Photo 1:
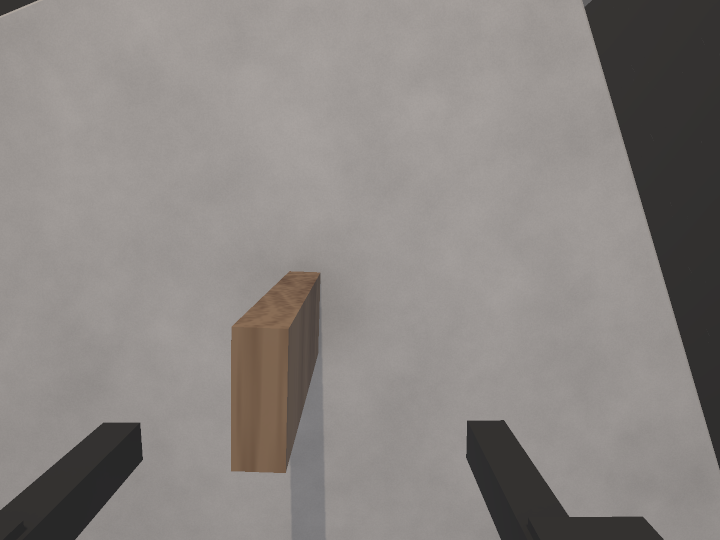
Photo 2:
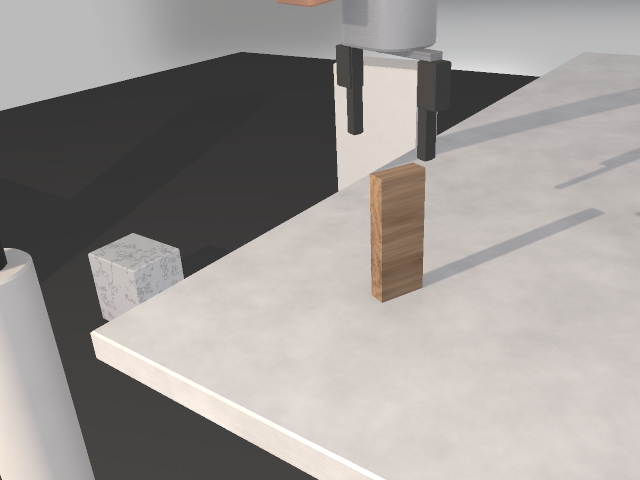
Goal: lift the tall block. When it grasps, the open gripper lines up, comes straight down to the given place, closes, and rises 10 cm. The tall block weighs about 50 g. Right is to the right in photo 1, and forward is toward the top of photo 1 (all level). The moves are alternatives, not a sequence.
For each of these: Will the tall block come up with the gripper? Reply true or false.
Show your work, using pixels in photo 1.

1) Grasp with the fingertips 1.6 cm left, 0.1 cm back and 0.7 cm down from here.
Open fingertips: (98, 428) and (401, 427)
Their height above the table: 12.4 cm
Way in: clear.
Between the pads: nothing. They close 1.0 cm short of it.
Answer: false

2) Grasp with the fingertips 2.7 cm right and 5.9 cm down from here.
Open fingertips: (284, 362) and (501, 360)
Their height above the table: 7.3 cm
Way in: a finger hits the tall block at (256, 419).
Answer: false

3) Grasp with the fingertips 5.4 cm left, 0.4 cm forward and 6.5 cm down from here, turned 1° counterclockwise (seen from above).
Open fingertips: (80, 349) and (290, 344)
Their height above the table: 6.7 cm
Way in: a finger hits the tall block at (287, 380).
Answer: false
